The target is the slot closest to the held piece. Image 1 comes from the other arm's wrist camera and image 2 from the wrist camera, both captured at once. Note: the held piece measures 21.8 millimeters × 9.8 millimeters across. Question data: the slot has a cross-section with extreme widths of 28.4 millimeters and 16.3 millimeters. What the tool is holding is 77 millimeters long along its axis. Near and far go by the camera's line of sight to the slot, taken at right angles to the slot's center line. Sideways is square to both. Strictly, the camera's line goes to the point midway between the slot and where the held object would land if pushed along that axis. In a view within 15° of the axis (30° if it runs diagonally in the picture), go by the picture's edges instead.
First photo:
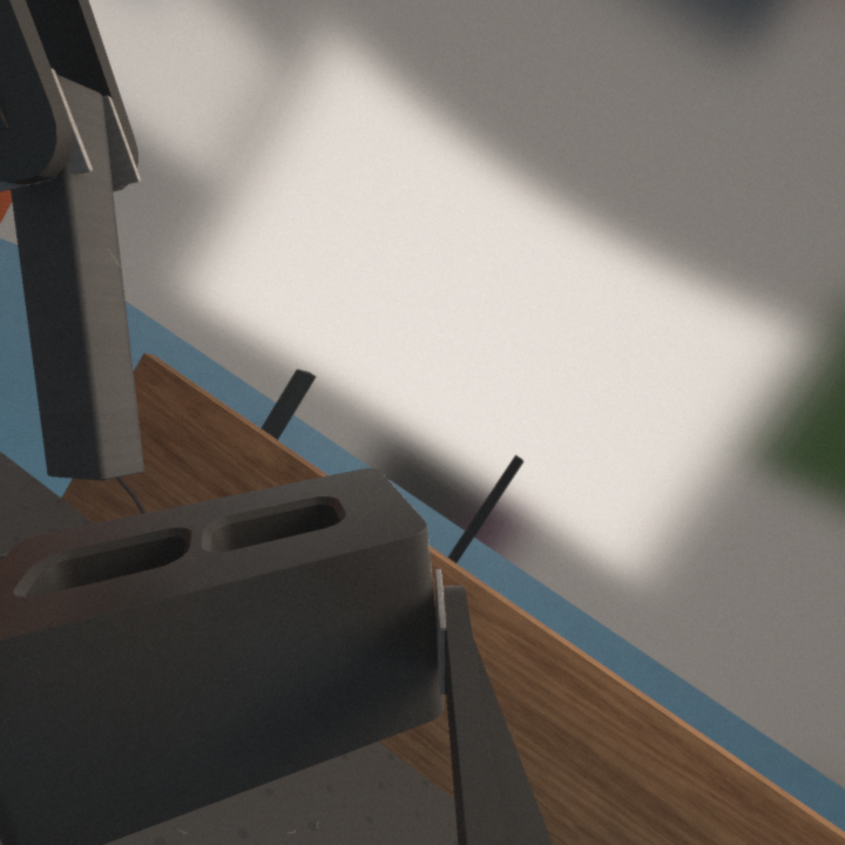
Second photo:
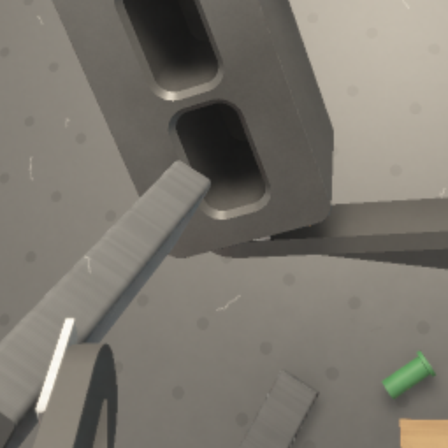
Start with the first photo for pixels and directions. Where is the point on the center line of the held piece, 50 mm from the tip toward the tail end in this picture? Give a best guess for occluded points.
(67, 237)
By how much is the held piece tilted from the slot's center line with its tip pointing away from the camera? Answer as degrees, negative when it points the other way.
-7
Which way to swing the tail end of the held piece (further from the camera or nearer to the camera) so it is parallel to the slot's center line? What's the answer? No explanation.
nearer
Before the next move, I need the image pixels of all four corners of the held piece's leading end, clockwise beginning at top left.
(44, 476), (91, 468), (147, 471), (100, 481)
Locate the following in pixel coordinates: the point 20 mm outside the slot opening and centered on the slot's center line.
(85, 469)
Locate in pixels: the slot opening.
(110, 558)
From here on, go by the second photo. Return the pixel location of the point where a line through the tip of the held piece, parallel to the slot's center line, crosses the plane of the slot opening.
(188, 173)
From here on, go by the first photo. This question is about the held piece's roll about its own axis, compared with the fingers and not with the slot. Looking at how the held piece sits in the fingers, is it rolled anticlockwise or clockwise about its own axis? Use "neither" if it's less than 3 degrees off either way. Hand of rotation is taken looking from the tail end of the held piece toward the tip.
clockwise
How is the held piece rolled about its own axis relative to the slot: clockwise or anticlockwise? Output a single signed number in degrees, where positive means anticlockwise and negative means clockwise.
-49
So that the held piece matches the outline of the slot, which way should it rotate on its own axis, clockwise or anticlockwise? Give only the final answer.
anticlockwise
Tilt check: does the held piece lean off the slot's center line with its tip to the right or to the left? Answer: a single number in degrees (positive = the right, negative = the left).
-7
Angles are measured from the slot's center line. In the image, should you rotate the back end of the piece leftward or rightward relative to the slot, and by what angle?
Leftward, 7°
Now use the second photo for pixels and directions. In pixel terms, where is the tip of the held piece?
(174, 205)
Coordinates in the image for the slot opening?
(220, 161)
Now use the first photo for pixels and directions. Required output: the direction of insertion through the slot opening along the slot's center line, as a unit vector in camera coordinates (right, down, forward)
[0.09, 0.96, 0.26]
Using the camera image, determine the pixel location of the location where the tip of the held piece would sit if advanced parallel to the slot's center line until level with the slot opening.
(114, 541)
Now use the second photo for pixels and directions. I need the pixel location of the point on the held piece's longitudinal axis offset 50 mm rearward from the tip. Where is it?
(62, 335)
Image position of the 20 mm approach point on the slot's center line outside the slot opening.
(206, 199)
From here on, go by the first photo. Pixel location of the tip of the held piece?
(95, 474)
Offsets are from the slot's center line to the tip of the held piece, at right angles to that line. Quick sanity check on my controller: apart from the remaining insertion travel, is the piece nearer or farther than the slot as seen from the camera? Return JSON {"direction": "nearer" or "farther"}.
{"direction": "farther"}
